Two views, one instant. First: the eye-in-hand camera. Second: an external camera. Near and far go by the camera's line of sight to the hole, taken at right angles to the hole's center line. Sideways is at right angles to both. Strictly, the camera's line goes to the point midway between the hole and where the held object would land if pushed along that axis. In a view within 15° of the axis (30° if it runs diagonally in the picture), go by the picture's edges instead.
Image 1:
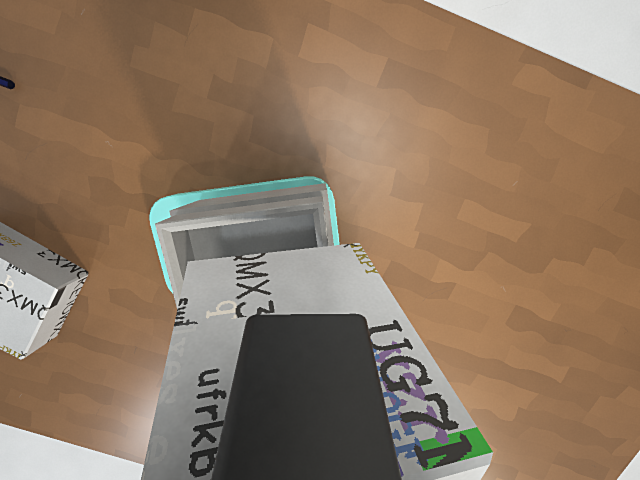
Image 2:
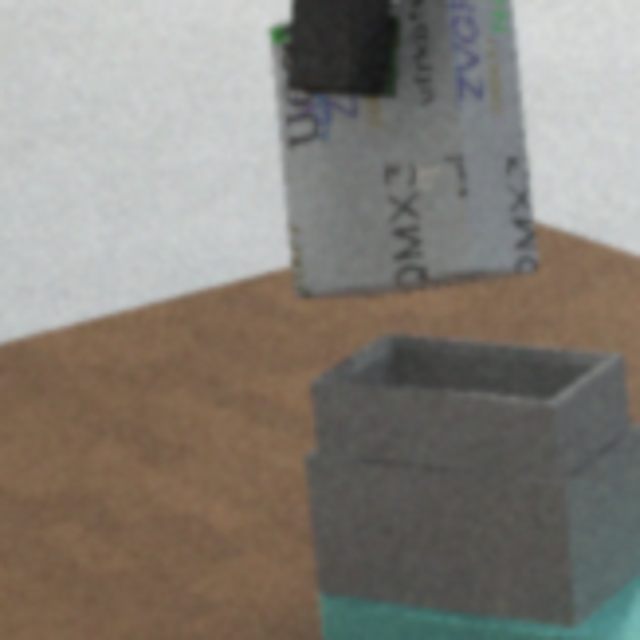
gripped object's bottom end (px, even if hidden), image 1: [279, 281]
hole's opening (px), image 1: [246, 258]
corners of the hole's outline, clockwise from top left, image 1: [168, 233], [312, 214], [322, 283], [184, 299]
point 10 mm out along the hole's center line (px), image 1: [239, 268]
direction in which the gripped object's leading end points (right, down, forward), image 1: [-0.22, -0.50, 0.84]
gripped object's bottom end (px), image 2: [415, 286]
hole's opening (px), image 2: [467, 366]
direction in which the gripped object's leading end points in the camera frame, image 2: [0.10, 0.99, -0.05]
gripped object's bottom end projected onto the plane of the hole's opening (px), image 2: [422, 356]
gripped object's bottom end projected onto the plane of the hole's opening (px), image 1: [284, 264]

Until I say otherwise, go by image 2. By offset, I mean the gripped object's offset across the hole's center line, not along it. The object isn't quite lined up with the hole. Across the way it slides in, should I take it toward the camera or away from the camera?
toward

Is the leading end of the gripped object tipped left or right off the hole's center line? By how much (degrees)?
0 degrees

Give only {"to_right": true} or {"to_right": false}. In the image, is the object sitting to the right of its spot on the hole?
{"to_right": false}

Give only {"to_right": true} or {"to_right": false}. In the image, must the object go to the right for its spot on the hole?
{"to_right": true}

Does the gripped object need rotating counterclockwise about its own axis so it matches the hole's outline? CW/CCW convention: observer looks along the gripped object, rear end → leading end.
yes

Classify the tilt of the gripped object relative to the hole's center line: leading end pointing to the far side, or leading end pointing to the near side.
near side

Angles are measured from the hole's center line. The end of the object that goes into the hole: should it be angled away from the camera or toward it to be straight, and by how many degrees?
Away from the camera, 21°
